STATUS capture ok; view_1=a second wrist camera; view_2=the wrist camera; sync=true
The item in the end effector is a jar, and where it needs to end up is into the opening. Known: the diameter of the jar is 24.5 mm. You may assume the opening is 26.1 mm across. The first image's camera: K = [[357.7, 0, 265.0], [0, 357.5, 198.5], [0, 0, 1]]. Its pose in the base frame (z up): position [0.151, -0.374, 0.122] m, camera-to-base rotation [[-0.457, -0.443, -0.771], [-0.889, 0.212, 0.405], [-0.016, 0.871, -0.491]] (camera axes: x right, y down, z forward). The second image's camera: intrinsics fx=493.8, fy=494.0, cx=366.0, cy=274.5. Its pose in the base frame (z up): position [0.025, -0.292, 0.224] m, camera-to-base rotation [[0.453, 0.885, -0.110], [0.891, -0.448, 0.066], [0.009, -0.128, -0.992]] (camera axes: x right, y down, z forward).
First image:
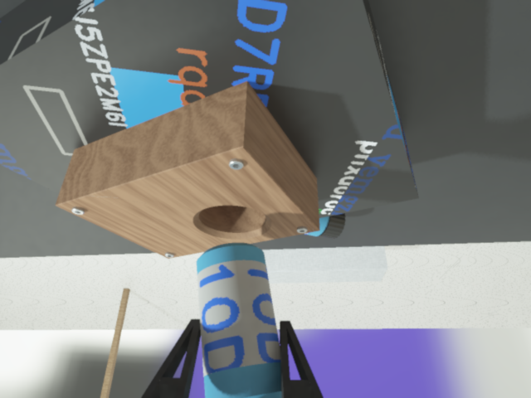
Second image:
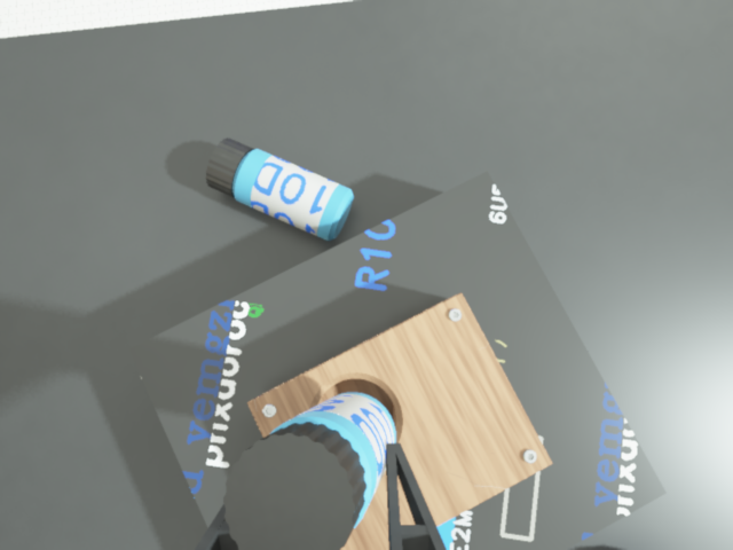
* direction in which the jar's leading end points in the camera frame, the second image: [0.16, 0.12, 0.98]
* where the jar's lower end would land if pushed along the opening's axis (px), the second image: (355,426)
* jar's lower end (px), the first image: (230,254)
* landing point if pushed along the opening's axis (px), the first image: (232,221)
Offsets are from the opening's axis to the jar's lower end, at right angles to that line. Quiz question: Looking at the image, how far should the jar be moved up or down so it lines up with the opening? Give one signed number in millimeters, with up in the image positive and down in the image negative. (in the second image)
+2 mm
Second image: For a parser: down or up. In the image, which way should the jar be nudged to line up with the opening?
up
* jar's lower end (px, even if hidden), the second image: (354,434)
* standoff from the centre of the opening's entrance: 13 mm
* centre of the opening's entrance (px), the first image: (232,223)
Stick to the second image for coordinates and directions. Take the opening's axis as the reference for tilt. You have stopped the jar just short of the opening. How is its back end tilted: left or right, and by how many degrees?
Left, 10.0°
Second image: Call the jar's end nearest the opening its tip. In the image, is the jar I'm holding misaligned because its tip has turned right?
Yes
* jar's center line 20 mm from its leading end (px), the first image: (236,309)
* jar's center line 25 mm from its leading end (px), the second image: (334,455)
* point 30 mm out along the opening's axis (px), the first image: (227,302)
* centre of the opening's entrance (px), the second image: (355,421)
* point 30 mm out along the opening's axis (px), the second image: (353,440)
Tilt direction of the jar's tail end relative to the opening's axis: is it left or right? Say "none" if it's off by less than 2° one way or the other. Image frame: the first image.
right
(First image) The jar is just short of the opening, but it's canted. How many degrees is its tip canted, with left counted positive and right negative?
+9.9°
